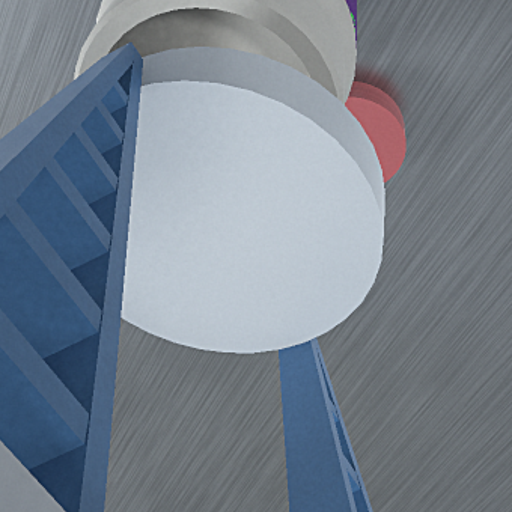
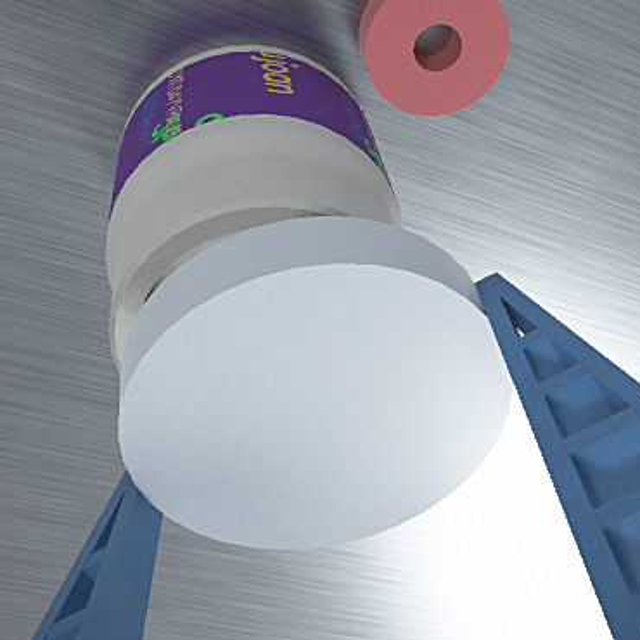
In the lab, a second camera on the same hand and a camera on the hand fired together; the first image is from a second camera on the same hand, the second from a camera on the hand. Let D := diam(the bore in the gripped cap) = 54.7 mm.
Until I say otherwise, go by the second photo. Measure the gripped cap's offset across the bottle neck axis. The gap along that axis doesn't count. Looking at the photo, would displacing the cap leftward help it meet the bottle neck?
Yes
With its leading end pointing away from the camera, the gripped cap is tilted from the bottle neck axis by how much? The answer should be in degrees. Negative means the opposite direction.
-3
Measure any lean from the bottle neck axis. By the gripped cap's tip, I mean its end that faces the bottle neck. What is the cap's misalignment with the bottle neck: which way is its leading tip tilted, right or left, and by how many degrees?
Left, 2 degrees
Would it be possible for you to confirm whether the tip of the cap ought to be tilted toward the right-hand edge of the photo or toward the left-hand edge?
It ought to be tilted toward the right-hand edge.
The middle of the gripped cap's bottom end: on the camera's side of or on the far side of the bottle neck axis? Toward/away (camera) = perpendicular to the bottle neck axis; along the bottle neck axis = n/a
camera's side
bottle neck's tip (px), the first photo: [205, 112]
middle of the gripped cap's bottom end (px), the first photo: [221, 188]
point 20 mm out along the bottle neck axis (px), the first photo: [187, 170]
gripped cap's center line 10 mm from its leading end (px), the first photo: [210, 224]
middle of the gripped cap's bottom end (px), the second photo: [310, 369]
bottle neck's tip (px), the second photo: [267, 335]
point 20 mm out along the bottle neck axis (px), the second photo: [275, 414]
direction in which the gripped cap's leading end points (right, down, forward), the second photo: [-0.17, -0.57, 0.80]
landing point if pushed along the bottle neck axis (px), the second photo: [300, 307]
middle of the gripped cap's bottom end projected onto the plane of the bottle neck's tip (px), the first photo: [233, 139]
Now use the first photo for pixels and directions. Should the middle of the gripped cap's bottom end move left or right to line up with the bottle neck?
left
